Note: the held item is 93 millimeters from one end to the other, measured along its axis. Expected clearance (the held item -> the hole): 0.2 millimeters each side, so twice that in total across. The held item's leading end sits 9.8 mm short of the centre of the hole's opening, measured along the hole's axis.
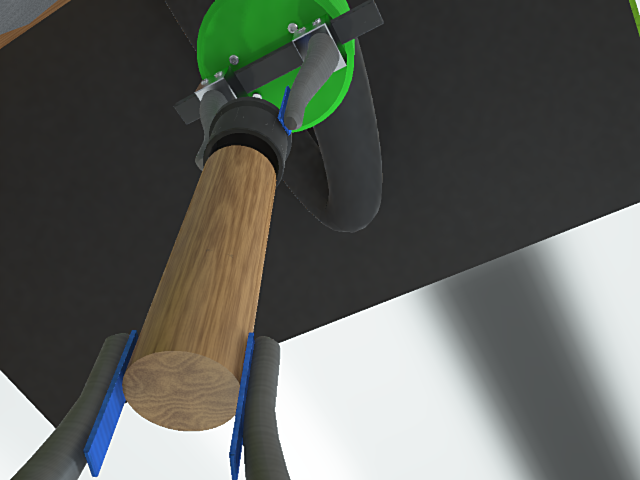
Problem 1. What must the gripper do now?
It's lined up and straight, so guide it straight in.
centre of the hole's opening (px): (243, 165)
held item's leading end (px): (239, 178)
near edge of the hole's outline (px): (251, 134)
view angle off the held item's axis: 30°
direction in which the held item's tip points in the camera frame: [0.01, -0.57, 0.82]
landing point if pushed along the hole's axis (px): (243, 165)
